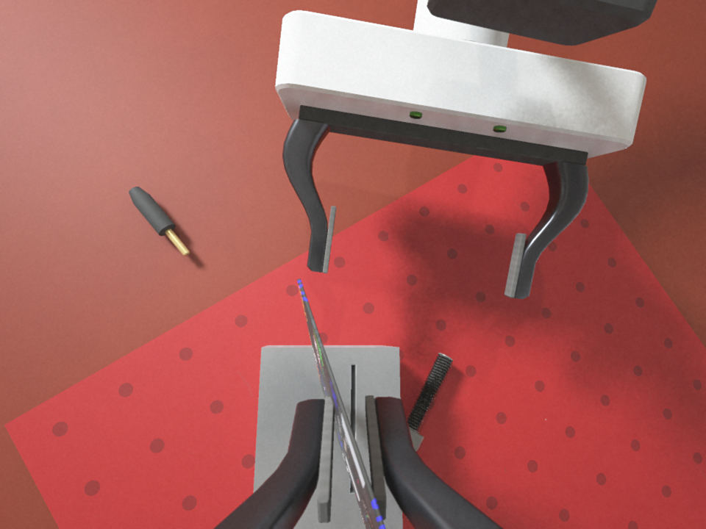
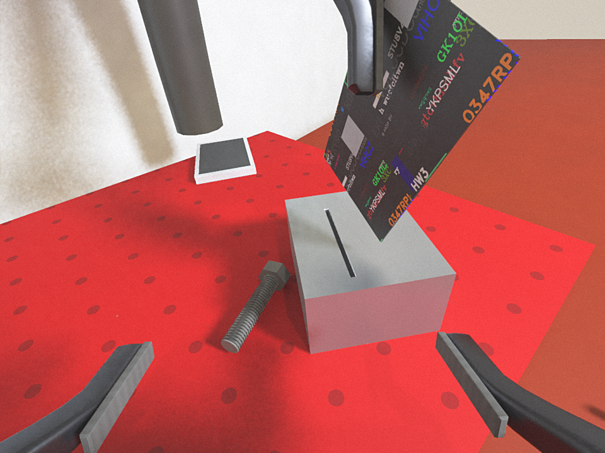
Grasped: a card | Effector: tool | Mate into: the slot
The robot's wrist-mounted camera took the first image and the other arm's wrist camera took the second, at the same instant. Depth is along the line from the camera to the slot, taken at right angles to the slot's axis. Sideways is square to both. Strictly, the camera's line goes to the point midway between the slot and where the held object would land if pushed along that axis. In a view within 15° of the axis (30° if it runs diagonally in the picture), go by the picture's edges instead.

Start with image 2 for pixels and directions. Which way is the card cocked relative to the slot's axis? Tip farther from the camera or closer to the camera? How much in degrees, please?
22° farther
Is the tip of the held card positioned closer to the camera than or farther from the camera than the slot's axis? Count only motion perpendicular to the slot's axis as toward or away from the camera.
Farther
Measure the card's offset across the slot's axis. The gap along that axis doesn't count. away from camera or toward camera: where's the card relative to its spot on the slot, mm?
away from camera, 6 mm
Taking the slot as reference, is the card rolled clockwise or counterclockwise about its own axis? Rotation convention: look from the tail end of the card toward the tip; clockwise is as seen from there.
Counterclockwise
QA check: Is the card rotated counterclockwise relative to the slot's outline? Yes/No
Yes
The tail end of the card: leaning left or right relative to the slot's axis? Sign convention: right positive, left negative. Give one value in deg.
14
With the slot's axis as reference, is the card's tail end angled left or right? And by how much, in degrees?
14° right
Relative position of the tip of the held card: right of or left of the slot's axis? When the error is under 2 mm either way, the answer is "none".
Right
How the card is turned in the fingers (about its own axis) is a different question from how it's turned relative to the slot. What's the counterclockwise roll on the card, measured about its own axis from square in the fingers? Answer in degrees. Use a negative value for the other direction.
19
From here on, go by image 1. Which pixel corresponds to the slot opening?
[353, 426]
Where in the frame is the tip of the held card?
[342, 451]
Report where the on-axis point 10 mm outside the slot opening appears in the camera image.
[356, 432]
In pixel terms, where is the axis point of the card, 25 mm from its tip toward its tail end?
[341, 439]
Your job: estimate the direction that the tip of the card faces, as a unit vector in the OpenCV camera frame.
[-0.01, 0.59, 0.81]
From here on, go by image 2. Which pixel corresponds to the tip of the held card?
[350, 196]
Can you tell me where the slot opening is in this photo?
[337, 238]
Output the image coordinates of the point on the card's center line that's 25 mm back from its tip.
[366, 160]
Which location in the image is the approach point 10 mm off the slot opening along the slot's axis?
[337, 222]
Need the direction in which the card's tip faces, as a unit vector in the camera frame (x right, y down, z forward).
[-0.14, 0.51, 0.85]
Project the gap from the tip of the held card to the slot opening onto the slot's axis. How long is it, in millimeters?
21 mm
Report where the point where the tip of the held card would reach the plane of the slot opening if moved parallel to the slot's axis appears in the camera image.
[350, 231]
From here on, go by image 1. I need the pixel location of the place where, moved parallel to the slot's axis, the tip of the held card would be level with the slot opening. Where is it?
[336, 437]
